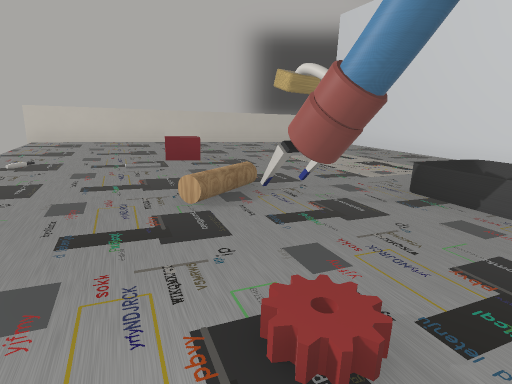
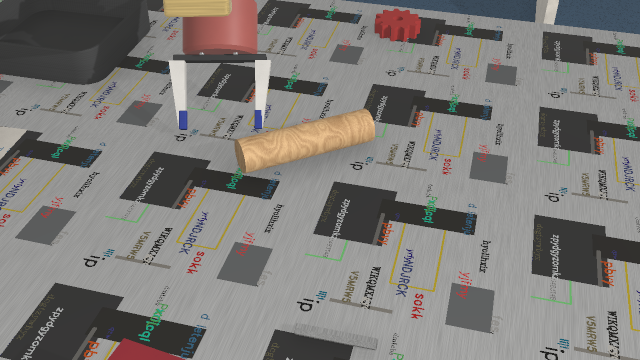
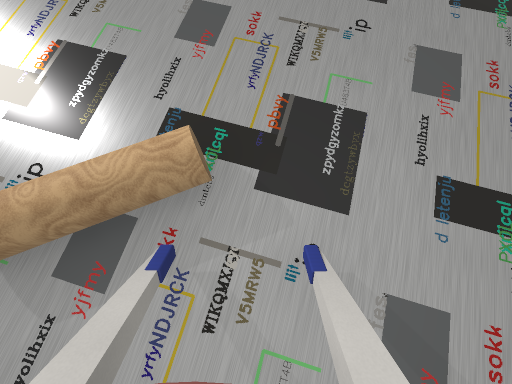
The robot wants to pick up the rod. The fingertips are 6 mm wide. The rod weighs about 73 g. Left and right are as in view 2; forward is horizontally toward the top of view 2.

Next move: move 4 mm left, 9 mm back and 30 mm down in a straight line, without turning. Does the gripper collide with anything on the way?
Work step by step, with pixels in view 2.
Path of the gripper's tip: [221, 129] to [218, 158]
Height above the table: 12 mm to -19 mm
After 10 mm, a finger hits the table at [186, 138].
Answer: Yes
